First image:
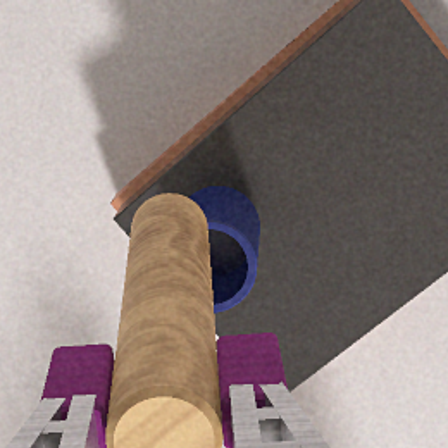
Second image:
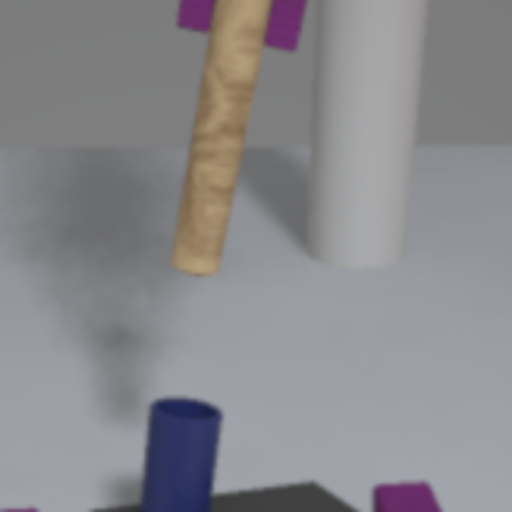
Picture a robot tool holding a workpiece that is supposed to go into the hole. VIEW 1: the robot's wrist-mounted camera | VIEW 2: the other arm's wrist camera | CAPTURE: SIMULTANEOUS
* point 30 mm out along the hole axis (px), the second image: [199, 299]

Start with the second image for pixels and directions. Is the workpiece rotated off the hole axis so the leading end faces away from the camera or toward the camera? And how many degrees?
away, 5.1°

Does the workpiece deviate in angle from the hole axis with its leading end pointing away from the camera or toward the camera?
away
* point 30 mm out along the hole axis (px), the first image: [199, 310]
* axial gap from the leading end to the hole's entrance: 34 mm
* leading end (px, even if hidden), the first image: [169, 229]
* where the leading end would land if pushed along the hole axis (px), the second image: [180, 389]
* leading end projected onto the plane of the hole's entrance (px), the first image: [184, 190]
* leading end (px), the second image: [194, 268]
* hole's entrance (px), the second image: [186, 409]

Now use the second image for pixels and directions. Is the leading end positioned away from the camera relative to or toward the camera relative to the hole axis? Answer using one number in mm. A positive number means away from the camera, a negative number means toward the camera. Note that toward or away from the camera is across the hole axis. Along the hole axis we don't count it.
17

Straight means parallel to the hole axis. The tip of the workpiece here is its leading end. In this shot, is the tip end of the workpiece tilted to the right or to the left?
It's tilted to the left.

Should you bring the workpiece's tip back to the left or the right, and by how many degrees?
The right, 4.0°
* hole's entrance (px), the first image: [208, 267]
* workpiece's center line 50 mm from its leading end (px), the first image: [166, 340]
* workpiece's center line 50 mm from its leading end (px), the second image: [230, 71]
